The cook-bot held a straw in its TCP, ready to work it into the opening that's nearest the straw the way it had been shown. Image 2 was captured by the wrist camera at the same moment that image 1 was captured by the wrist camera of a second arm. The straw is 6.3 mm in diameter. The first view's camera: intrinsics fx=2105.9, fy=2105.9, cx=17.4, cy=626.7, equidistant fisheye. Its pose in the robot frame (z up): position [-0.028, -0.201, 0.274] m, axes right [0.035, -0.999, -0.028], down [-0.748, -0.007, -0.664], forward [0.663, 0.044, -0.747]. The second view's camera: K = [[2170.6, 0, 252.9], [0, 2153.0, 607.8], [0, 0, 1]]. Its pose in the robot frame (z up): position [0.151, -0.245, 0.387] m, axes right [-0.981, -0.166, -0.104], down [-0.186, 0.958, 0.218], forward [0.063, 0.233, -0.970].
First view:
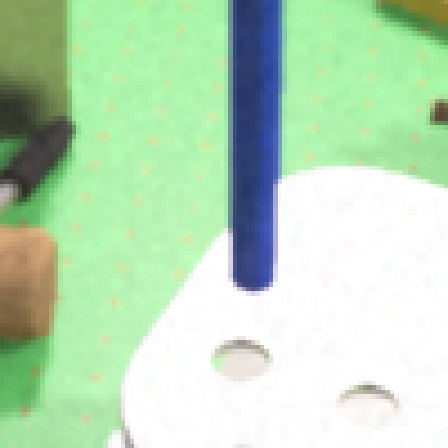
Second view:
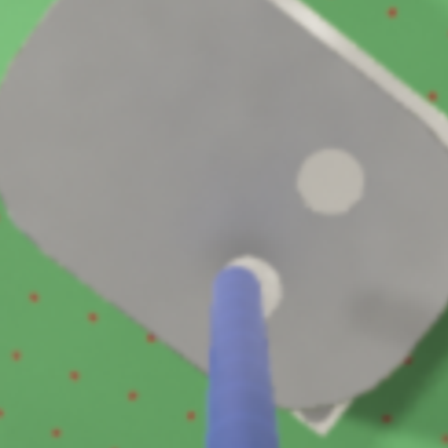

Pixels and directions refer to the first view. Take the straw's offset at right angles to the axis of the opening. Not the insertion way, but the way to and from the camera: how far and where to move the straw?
1 mm closer to the camera
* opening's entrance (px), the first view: [240, 360]
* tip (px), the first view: [253, 277]
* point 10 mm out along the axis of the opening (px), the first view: [240, 306]
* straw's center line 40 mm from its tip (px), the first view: [256, 32]
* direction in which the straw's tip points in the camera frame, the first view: [0.07, 0.57, 0.82]
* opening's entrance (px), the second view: [248, 290]
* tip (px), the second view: [236, 290]
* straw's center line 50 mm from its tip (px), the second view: [239, 353]
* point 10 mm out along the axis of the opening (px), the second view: [246, 300]
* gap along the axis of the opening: 14 mm
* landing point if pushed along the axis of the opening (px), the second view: [240, 276]
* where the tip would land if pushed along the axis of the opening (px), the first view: [253, 352]
